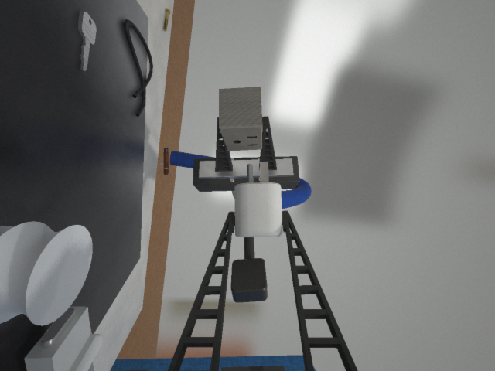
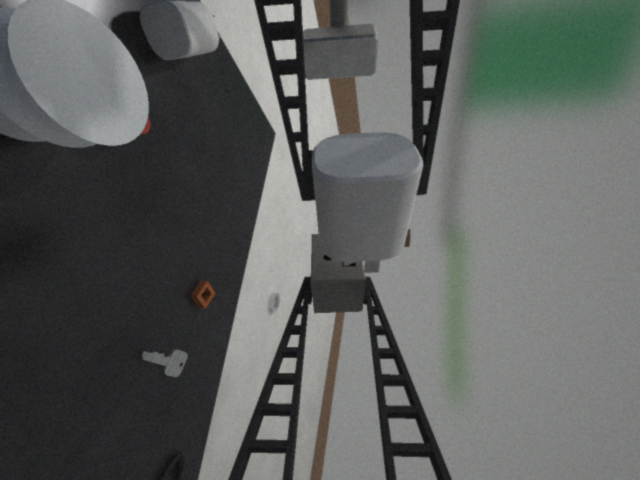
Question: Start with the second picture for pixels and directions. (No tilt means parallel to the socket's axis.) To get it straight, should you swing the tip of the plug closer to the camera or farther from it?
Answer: closer

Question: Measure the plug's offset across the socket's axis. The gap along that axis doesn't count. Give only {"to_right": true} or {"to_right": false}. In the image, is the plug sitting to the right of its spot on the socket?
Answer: {"to_right": true}

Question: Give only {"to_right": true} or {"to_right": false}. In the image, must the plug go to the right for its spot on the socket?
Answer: {"to_right": false}

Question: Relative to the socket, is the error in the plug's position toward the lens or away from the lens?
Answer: Toward the lens

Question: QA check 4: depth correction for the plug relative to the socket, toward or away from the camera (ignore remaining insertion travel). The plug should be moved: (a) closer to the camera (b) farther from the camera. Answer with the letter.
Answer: b
